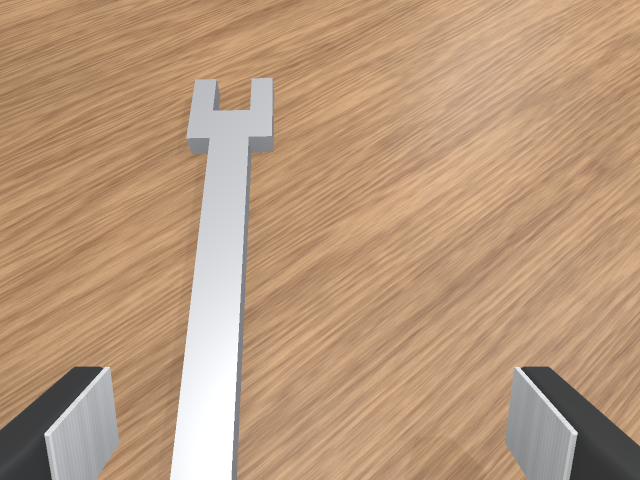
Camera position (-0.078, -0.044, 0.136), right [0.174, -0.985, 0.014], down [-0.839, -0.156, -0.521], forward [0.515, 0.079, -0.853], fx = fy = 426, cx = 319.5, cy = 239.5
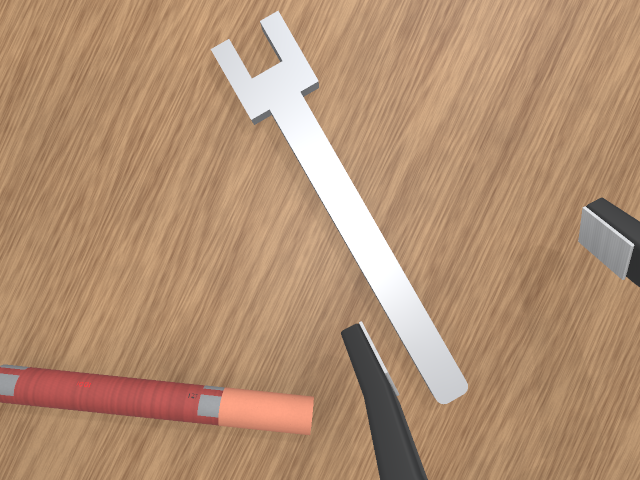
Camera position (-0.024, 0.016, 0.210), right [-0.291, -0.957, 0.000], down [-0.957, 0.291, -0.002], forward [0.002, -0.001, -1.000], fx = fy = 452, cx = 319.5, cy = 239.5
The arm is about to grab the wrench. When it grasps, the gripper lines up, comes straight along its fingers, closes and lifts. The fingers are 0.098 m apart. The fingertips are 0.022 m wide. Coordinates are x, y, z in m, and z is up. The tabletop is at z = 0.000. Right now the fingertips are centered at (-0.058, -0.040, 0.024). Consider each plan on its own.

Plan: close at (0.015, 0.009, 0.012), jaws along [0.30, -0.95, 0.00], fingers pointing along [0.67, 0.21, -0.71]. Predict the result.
It's held firmly, and lifts cleanly.

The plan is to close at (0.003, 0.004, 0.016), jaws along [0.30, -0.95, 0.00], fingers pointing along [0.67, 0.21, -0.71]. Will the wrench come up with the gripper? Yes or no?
Yes

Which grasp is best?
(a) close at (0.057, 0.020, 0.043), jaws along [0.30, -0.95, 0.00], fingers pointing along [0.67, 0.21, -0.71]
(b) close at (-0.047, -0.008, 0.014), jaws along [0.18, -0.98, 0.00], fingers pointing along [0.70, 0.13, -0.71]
(b)

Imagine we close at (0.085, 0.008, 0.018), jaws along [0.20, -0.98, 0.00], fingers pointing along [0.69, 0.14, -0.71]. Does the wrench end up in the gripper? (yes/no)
no
